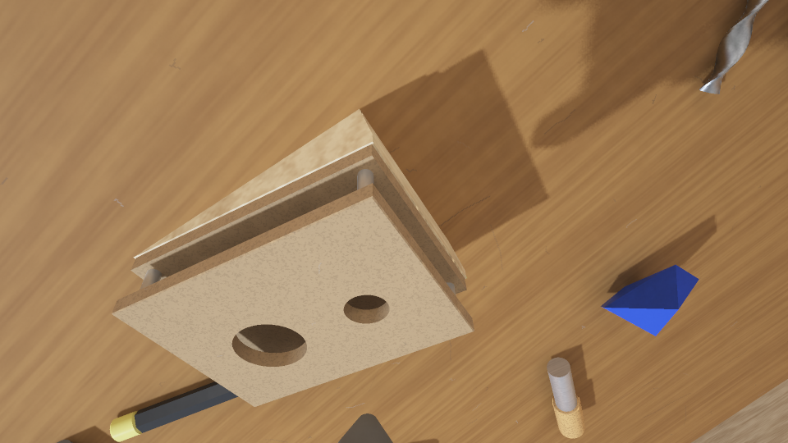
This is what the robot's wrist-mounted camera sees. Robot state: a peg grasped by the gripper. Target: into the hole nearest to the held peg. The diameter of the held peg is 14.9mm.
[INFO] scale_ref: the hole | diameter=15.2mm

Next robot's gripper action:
Tilt the peg's back end 3° to the right and 11° away from the viewer, pivoting on its tip. Move the peg 0.35 cm away from the viewer. Then guide it straight in.
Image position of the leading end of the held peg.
(367, 419)
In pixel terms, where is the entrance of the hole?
(366, 309)
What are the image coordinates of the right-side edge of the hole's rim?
(389, 309)
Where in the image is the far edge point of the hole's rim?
(366, 323)
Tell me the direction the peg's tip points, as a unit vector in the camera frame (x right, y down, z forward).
[-0.01, -0.52, 0.85]
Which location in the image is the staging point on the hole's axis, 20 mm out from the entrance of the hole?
(366, 362)
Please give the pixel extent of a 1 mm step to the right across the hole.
3.0
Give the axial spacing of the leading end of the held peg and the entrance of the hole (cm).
3.99 cm
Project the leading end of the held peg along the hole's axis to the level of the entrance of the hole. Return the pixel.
(367, 302)
